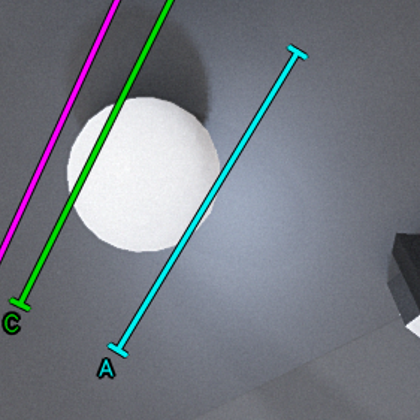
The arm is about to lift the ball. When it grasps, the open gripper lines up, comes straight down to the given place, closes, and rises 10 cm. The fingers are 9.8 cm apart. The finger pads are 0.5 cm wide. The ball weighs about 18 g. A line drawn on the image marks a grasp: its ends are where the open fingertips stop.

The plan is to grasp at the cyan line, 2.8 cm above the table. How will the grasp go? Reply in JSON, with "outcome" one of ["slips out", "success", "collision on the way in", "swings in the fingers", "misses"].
{"outcome": "slips out"}
